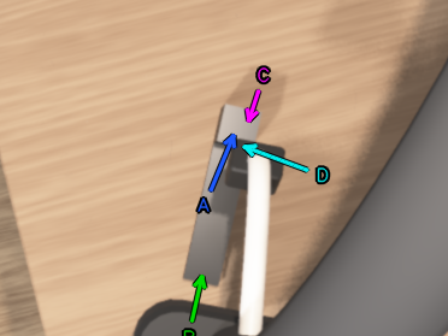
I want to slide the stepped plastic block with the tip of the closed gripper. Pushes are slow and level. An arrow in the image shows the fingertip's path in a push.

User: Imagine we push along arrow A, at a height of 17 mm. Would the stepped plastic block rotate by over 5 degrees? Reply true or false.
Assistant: false
